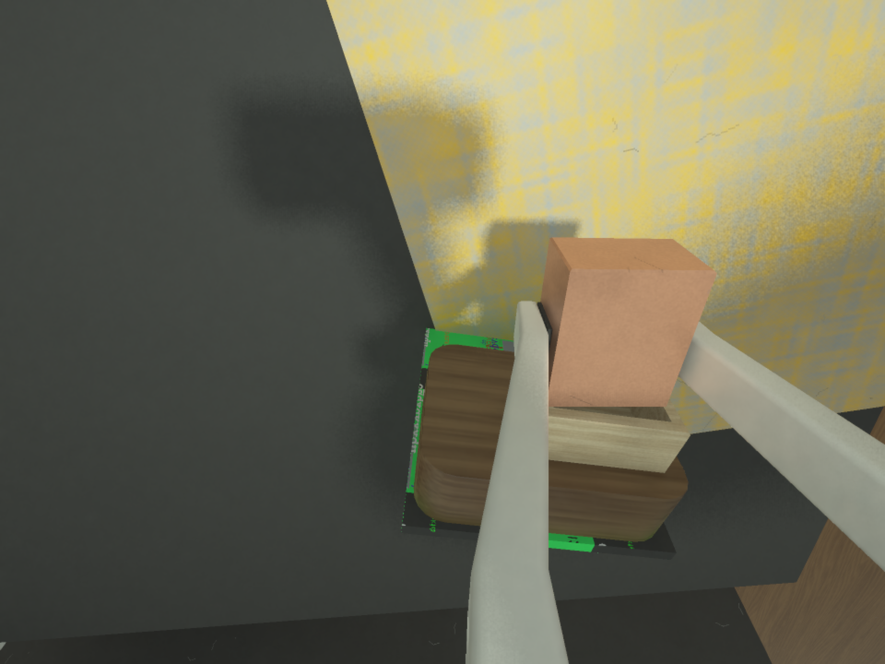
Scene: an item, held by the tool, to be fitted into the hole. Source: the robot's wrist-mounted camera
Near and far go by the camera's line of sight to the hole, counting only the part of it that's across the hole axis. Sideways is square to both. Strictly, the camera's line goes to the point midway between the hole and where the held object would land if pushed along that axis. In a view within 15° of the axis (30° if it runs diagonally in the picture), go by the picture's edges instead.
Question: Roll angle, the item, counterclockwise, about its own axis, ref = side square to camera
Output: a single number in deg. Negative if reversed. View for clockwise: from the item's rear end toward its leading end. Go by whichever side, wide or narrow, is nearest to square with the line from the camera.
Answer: 25
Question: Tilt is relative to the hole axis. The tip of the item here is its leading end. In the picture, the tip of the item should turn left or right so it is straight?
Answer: left
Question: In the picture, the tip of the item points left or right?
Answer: right
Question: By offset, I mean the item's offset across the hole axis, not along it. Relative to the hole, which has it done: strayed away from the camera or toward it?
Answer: toward
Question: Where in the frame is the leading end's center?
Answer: (594, 383)
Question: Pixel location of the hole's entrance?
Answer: (602, 387)
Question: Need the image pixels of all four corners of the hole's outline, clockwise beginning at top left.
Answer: (541, 357), (643, 370), (671, 422), (553, 407)
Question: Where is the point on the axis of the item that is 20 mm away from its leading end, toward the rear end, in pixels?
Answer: (608, 327)
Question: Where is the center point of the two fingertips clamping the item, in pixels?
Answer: (594, 321)
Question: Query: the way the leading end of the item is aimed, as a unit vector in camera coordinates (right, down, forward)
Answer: [-0.02, 0.85, 0.53]
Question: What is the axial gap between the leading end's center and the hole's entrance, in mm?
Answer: 2.8
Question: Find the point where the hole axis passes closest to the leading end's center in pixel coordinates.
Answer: (605, 381)
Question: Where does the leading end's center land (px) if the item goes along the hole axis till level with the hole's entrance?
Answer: (590, 389)
